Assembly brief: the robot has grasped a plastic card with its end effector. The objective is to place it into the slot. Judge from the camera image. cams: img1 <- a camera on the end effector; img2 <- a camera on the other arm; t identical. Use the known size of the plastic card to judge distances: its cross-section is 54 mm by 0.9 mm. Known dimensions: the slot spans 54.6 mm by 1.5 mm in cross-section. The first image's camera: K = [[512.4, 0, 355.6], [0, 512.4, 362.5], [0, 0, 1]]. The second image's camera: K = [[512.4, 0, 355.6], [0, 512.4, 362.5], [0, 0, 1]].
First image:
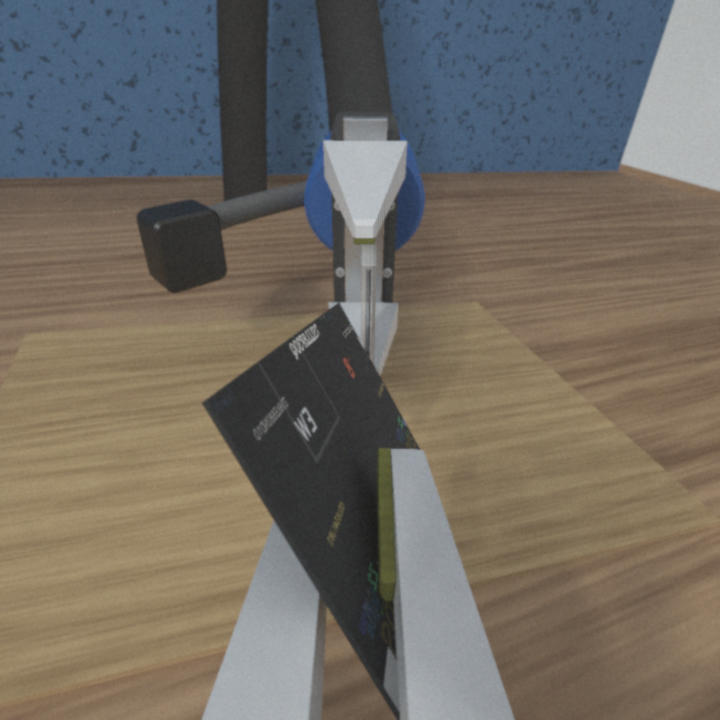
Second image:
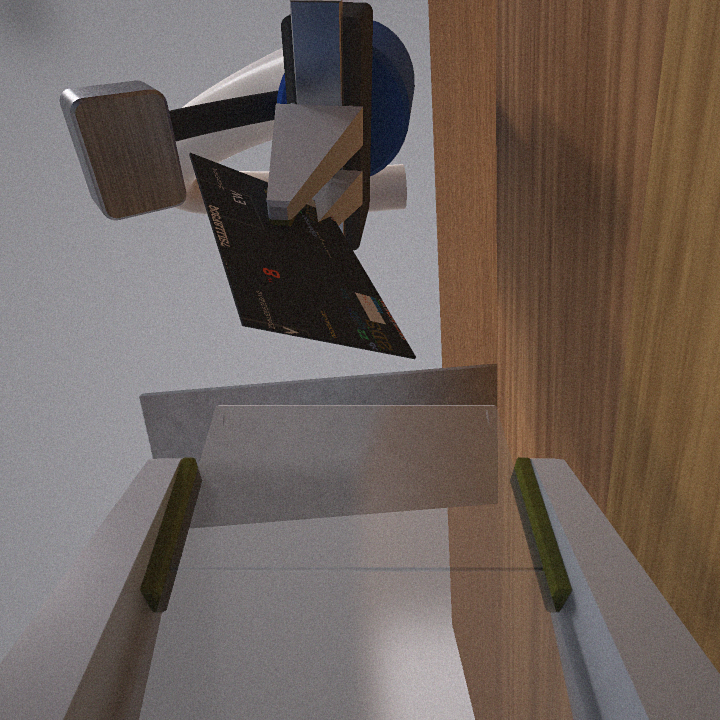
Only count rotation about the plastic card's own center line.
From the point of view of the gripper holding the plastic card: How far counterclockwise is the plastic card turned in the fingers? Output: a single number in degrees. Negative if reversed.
29.6
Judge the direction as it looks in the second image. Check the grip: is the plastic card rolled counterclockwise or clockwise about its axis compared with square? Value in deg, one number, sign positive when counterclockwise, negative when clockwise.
-29.6
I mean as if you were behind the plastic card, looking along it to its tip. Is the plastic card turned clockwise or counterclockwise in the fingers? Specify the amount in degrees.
Counterclockwise, 29.6°
